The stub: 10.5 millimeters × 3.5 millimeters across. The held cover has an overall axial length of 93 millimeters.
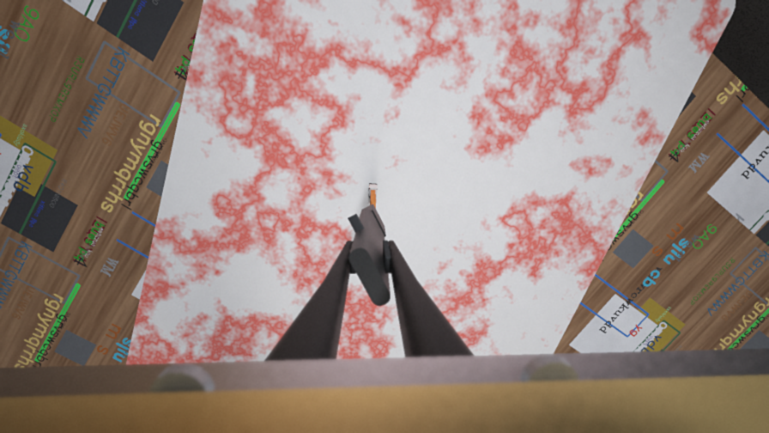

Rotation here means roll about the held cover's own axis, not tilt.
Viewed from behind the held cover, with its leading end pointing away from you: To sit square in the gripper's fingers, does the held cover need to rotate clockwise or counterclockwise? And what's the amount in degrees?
27.1 deg clockwise
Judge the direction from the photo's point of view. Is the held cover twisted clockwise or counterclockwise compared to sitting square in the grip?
counterclockwise
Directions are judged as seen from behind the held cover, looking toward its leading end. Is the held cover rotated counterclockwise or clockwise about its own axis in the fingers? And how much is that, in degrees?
27.1 deg counterclockwise
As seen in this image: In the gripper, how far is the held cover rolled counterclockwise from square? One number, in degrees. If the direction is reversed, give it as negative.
27.1
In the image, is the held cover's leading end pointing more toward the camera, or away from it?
away
